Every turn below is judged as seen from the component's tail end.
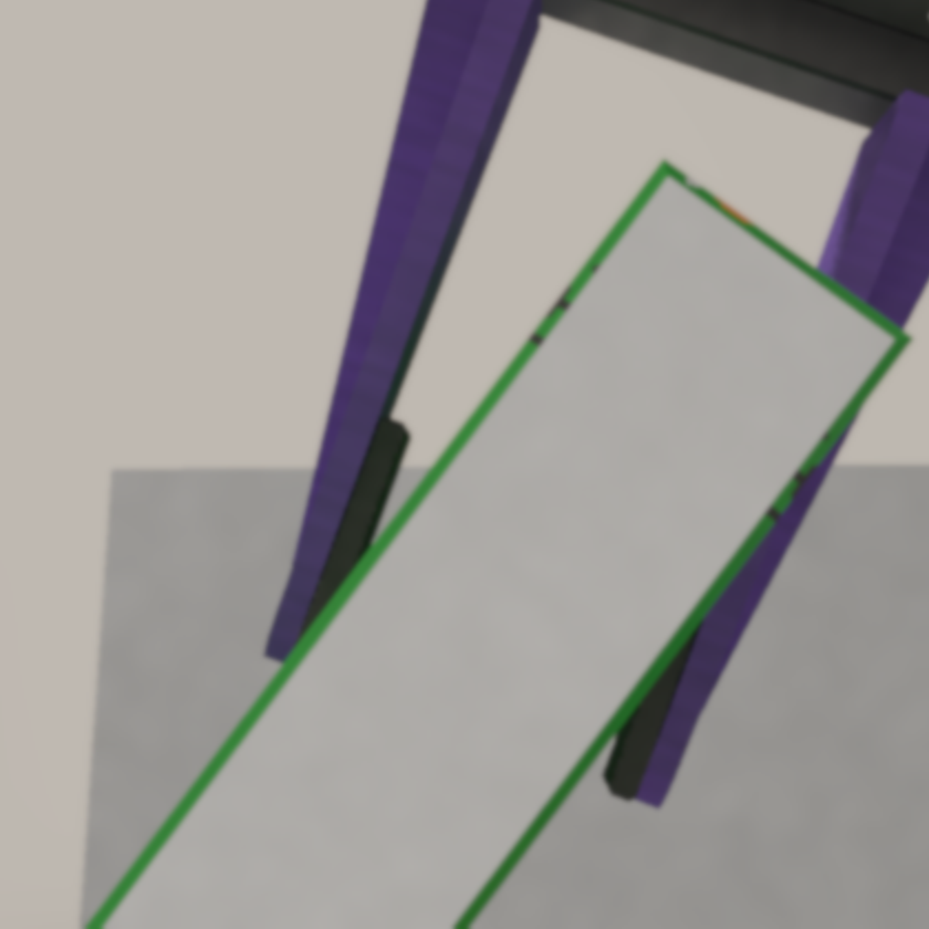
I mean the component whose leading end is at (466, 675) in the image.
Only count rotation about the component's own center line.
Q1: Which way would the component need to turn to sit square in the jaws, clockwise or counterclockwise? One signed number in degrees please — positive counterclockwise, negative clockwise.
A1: -16
